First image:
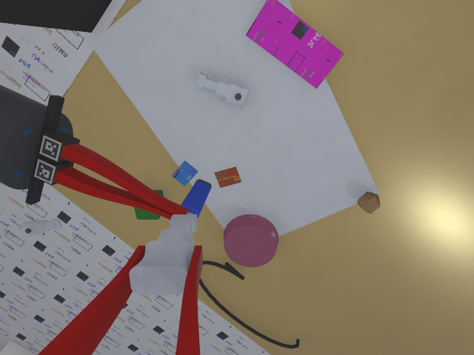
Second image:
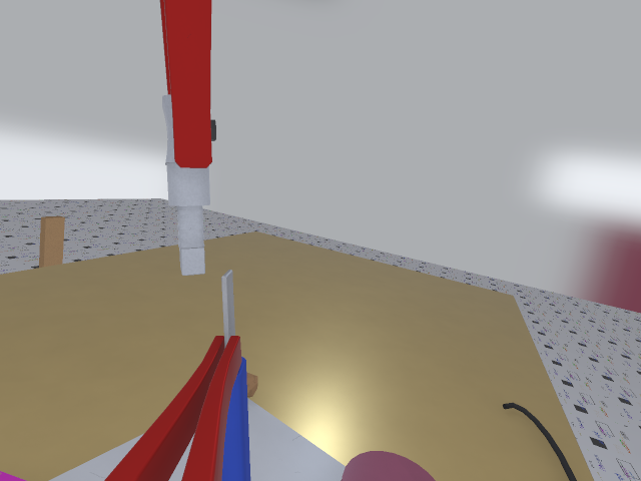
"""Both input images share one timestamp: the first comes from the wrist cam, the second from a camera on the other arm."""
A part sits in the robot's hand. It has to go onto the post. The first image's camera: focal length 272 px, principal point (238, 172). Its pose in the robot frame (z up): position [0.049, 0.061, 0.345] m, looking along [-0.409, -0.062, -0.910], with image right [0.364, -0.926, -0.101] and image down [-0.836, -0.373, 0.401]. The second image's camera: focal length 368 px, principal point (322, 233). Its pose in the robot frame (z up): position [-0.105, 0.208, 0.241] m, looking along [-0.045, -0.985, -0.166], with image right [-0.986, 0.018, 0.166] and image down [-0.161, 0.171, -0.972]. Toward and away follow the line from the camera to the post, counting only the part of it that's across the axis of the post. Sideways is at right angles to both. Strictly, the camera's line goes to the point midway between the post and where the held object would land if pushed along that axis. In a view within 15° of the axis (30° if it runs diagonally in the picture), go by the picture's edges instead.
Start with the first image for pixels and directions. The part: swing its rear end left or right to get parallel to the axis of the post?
Left

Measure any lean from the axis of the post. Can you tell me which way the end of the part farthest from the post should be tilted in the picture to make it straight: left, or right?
Left

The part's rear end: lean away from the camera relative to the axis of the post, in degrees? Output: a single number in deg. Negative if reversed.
0

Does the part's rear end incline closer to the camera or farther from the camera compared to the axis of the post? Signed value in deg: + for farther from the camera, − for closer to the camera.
0

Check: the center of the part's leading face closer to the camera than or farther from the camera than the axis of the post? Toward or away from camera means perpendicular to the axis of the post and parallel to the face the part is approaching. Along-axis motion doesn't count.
Closer

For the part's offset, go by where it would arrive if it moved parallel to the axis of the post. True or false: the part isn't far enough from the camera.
True

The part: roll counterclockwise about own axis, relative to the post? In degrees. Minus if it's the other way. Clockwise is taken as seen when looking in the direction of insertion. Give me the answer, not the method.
23

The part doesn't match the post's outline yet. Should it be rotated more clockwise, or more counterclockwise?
It should be rotated more clockwise.

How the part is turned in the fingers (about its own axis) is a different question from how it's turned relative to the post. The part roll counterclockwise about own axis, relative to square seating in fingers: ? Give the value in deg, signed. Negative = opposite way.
0

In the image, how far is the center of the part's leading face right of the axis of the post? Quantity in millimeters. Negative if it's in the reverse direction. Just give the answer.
0

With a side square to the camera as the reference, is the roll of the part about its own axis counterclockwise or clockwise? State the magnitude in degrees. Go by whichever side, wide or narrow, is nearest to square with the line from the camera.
Counterclockwise, 24°
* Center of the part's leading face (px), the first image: (185, 219)
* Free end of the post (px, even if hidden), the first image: (176, 235)
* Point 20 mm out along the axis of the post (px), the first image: (167, 251)
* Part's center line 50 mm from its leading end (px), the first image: (165, 265)
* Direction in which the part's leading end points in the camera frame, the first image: [0.00, -0.28, 0.96]
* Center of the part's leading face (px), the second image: (192, 270)
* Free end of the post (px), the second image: (227, 272)
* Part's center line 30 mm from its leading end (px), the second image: (189, 191)
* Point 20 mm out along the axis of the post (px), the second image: (224, 220)
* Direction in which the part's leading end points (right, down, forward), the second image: [0.00, 0.99, 0.13]
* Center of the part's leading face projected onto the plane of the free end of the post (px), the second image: (192, 271)
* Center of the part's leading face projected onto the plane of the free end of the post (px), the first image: (185, 219)

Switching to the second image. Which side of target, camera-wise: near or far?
Far.
